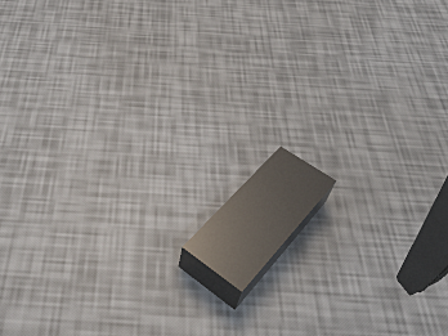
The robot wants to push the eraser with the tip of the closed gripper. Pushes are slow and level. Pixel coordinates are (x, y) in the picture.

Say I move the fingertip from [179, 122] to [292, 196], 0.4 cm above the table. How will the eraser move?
It slides, and turns clockwise by about 25° (seen from above).
